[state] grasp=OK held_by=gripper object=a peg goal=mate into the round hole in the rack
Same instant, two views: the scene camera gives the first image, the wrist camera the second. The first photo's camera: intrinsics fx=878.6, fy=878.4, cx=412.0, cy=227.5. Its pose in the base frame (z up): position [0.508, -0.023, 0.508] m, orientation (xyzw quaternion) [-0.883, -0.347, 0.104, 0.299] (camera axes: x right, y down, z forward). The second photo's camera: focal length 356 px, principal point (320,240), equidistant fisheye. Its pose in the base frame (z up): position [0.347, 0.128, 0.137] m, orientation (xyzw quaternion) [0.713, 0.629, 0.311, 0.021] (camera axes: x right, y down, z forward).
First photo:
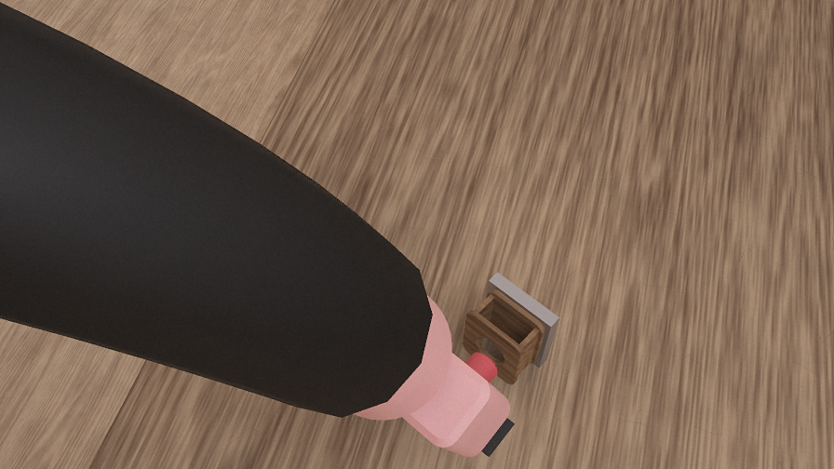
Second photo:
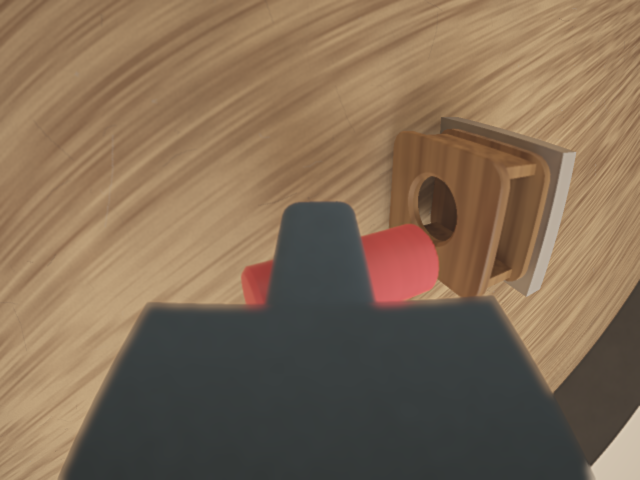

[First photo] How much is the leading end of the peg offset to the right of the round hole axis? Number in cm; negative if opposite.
+0.3
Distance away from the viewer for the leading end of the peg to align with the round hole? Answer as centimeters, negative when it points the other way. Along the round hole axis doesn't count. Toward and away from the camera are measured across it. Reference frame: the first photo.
+1.2
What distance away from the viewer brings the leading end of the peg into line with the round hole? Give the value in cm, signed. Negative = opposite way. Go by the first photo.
+1.2
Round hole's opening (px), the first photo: (489,351)
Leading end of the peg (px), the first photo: (486,363)
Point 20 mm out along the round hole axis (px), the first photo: (467,374)
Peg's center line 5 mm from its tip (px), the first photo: (480,369)
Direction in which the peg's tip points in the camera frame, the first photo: [0.66, -0.58, 0.47]
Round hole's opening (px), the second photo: (430,210)
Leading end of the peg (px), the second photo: (418,257)
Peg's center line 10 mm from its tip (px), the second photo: (385,268)
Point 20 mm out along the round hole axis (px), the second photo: (370,223)
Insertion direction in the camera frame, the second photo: [0.91, -0.21, 0.36]
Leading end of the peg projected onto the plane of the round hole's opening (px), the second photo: (453,246)
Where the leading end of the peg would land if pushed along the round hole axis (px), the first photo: (500,348)
